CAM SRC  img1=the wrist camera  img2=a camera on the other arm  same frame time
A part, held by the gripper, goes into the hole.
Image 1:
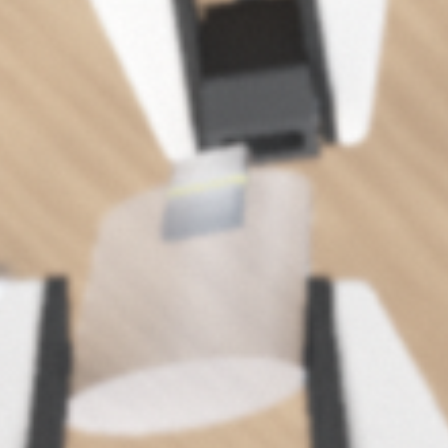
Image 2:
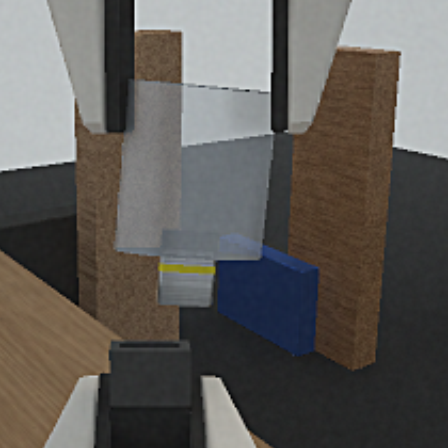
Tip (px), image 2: x=183, y=304
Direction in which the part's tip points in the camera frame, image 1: [0.10, -0.49, 0.87]
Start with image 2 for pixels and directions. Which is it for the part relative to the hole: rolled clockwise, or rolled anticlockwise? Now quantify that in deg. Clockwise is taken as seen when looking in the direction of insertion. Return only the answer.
10° anticlockwise
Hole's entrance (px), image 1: x=262, y=145
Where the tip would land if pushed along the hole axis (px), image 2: x=183, y=355
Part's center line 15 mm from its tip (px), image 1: x=196, y=270
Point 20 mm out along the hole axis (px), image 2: x=149, y=203
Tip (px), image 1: x=210, y=158
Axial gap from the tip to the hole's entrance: 7 mm
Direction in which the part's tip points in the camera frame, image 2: [-0.09, 0.99, 0.10]
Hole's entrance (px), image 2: x=149, y=345
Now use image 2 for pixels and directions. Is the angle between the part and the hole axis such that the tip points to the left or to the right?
Left
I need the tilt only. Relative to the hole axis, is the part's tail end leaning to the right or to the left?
Right
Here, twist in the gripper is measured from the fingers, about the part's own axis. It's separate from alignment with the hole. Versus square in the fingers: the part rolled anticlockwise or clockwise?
Anticlockwise
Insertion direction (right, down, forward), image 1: [0.01, -0.49, 0.87]
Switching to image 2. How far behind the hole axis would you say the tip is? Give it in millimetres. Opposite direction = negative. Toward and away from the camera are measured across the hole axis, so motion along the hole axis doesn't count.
-5
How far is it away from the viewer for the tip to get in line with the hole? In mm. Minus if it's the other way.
5
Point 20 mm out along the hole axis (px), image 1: x=273, y=290
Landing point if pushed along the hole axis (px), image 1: x=209, y=112
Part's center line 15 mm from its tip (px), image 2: x=194, y=192
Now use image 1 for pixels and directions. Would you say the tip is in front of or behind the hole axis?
In front
